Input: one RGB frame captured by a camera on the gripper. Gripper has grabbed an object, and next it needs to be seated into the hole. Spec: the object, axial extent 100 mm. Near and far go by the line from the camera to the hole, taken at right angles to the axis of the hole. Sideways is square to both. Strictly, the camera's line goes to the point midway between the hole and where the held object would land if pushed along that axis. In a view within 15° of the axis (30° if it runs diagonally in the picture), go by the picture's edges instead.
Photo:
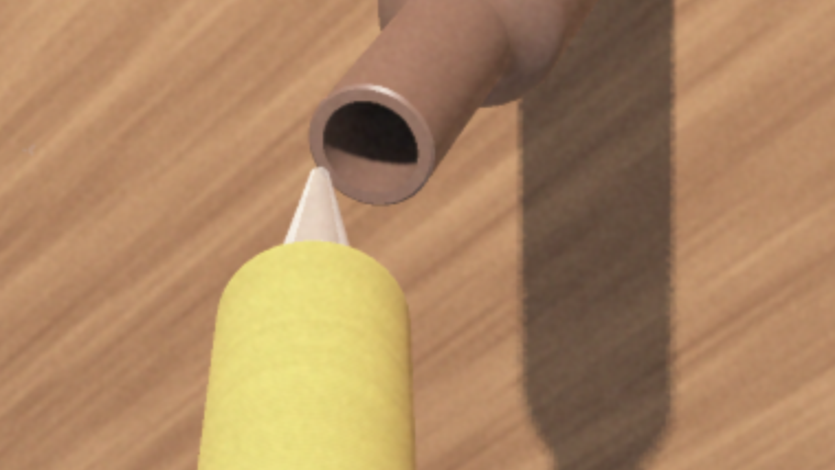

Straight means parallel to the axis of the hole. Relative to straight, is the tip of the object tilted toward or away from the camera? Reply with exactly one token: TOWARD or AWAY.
AWAY

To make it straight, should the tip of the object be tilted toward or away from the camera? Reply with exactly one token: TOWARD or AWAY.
TOWARD

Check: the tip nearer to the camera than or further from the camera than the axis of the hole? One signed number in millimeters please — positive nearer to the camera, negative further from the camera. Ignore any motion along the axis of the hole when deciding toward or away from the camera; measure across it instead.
-2.7

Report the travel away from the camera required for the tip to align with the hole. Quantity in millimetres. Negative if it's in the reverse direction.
-2.7

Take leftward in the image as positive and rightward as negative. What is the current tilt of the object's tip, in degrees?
16°

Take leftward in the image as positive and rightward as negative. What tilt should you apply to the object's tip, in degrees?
-16°
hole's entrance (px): (370, 147)
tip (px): (320, 176)
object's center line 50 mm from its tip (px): (309, 427)
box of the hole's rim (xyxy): [322, 100, 418, 192]
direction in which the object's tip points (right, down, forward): [0.02, -0.44, 0.90]
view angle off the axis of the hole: 31°
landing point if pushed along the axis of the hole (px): (341, 149)
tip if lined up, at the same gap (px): (349, 173)
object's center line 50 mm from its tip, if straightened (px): (132, 409)
